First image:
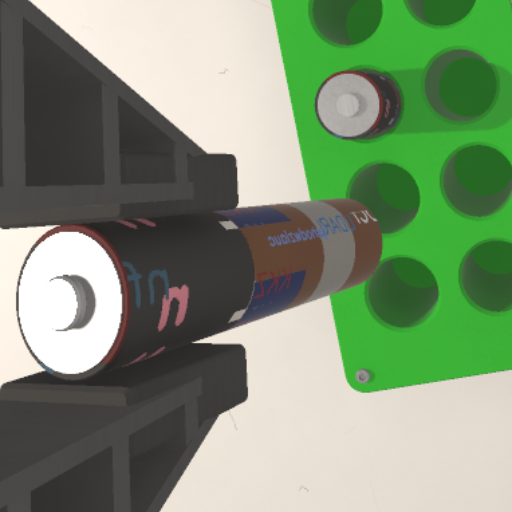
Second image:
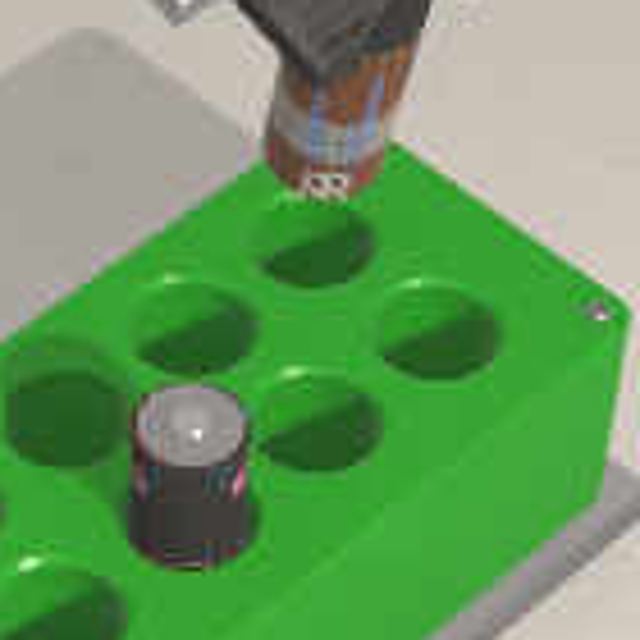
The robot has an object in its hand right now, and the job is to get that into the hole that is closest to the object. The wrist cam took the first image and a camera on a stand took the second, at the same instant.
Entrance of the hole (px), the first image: (384, 199)
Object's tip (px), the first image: (343, 242)
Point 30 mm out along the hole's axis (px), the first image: (362, 217)
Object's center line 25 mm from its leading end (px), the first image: (271, 258)
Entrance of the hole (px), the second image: (314, 418)
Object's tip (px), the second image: (323, 146)
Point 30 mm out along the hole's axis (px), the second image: (323, 292)
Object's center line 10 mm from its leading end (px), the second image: (332, 113)
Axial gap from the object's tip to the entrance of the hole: 60 mm
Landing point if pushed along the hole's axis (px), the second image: (306, 409)
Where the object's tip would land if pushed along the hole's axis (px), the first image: (391, 199)
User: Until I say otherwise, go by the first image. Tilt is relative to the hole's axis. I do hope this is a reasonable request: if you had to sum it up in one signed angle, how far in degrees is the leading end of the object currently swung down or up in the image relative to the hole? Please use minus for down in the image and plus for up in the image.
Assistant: -5.2°
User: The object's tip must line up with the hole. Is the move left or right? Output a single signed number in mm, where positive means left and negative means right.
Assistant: +2
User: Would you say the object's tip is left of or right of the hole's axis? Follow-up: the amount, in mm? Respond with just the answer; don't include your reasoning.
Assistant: 2 mm right
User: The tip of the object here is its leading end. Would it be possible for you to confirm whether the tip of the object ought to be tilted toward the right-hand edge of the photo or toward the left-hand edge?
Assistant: It ought to be tilted toward the left-hand edge.
